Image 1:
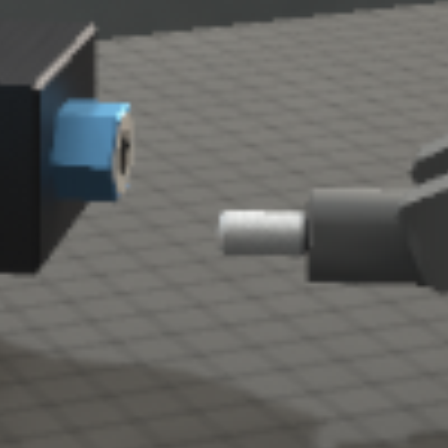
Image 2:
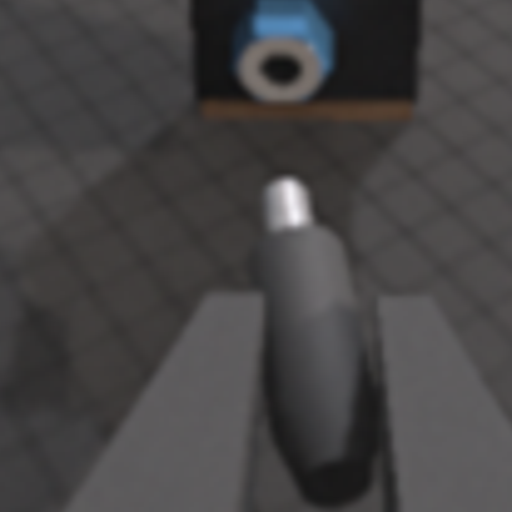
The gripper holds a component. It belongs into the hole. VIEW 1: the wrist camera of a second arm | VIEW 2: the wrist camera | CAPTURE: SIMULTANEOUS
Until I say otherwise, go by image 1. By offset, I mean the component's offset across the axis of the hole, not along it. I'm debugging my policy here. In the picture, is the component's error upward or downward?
Downward
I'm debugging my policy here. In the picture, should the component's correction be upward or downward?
Upward
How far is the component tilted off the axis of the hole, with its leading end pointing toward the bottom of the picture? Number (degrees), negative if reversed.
+2.9
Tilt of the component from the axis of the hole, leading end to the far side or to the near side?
near side
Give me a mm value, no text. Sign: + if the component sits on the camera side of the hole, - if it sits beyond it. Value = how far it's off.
-3.5
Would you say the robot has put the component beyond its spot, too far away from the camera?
Yes
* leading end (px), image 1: [218, 232]
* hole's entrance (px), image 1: [123, 153]
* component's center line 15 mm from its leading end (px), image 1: [341, 235]
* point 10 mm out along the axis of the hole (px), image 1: [203, 158]
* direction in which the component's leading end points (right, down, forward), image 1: [-0.98, -0.03, 0.19]
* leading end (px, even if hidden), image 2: [282, 193]
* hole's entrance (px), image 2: [281, 69]
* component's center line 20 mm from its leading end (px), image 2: [306, 323]
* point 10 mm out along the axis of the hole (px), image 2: [278, 122]
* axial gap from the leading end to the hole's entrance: 12.0 mm
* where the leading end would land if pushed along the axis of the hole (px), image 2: [285, 127]
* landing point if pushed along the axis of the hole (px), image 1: [123, 225]
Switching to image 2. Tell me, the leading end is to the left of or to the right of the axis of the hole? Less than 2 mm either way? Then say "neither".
neither
